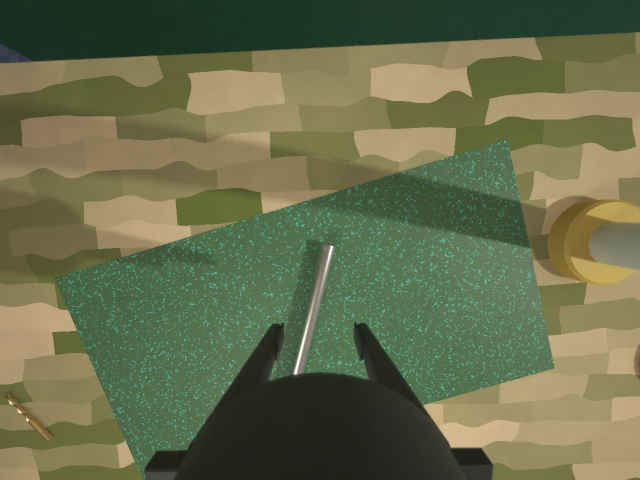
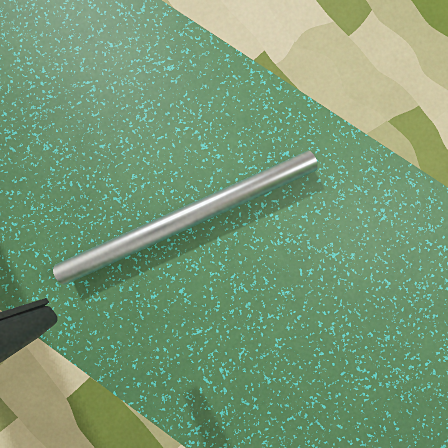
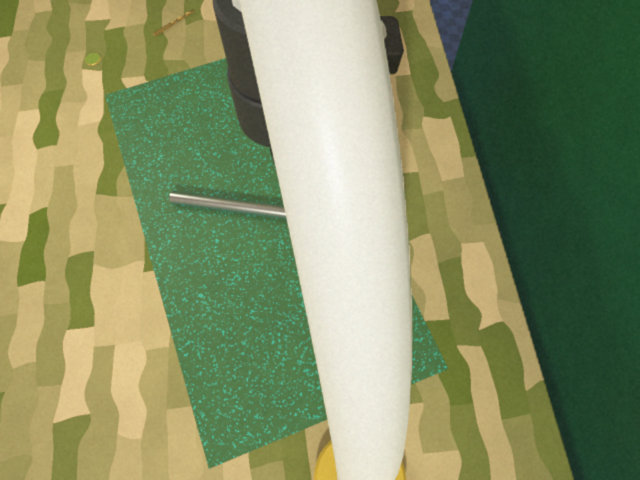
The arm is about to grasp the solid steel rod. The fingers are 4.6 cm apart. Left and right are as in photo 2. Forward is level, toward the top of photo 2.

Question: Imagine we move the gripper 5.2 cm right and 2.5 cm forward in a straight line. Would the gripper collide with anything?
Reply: No.
